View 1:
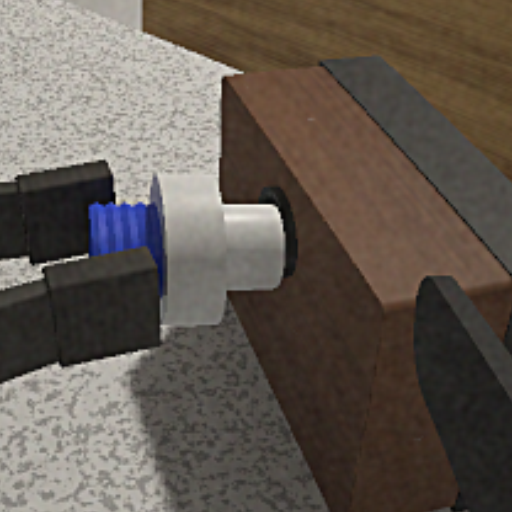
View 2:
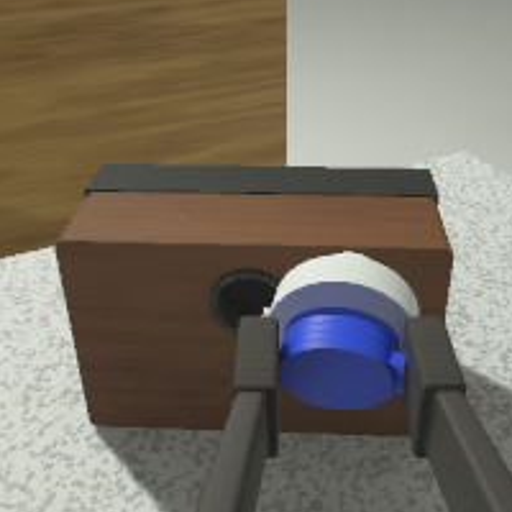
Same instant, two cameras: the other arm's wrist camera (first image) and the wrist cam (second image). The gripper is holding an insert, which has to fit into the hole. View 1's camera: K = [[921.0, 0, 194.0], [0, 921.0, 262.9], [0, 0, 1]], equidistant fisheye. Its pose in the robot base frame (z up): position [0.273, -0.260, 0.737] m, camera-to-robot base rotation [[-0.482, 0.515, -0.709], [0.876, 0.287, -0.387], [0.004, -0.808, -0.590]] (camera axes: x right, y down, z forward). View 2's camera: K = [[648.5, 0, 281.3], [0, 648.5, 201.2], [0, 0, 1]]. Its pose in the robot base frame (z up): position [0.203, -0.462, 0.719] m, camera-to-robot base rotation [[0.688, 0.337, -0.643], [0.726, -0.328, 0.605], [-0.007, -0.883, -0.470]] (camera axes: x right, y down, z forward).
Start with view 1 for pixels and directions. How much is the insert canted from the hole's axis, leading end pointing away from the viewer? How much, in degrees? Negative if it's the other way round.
-3.6

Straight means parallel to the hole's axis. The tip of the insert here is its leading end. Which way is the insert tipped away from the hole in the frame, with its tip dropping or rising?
dropping

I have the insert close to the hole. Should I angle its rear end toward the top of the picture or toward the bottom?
Bottom

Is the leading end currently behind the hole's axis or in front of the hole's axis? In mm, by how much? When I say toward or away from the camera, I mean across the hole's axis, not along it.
in front, 38.1 mm

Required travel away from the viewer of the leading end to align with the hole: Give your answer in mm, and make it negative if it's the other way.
38.1
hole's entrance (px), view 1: (272, 232)
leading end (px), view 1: (274, 246)
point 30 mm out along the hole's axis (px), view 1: (173, 247)
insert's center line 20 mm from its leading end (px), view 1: (196, 248)
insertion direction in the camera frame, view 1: [0.97, -0.15, 0.21]
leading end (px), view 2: (349, 281)
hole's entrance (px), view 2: (248, 306)
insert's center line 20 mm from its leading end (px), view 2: (344, 318)
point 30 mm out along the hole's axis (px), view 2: (239, 367)
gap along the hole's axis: 11.6 mm
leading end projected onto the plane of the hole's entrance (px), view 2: (348, 260)
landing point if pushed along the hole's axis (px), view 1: (317, 240)
